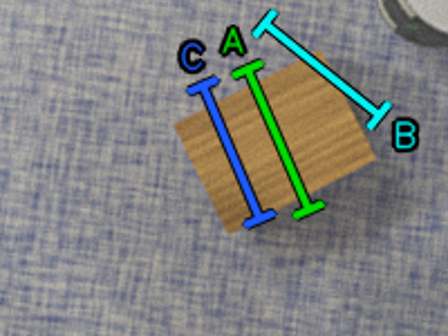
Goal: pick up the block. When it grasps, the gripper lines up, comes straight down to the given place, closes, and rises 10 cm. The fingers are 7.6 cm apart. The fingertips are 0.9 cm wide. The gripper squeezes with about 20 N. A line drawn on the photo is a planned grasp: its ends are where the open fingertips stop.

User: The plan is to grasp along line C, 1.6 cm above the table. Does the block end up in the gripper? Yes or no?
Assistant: Yes
